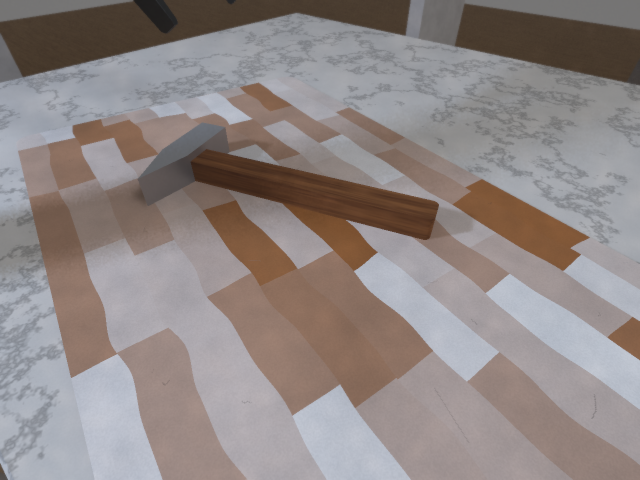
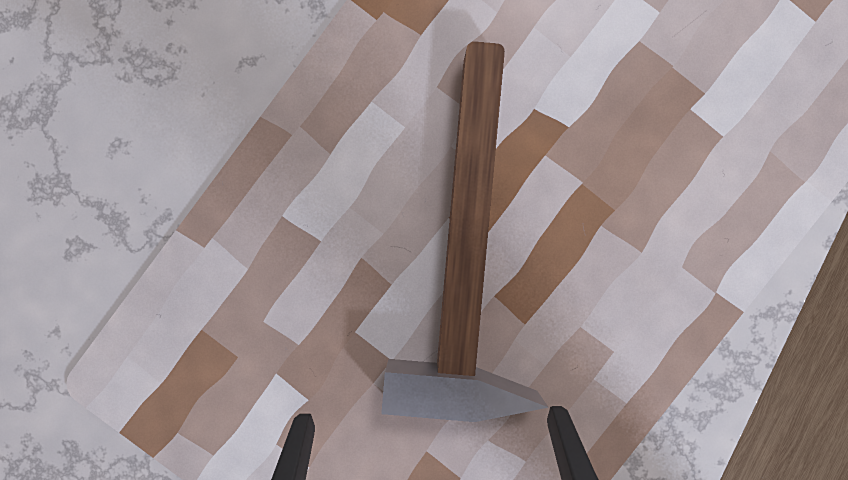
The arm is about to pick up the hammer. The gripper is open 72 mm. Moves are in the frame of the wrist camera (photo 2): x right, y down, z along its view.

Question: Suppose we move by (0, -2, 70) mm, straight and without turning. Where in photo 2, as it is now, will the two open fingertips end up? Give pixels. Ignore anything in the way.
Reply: (352, 352) and (504, 347)

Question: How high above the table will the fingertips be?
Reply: 34 mm

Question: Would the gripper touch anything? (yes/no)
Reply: no

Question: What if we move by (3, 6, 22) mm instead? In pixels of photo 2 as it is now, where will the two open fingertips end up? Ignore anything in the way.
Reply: (337, 409) and (538, 403)

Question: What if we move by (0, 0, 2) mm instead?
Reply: (314, 417) and (546, 410)
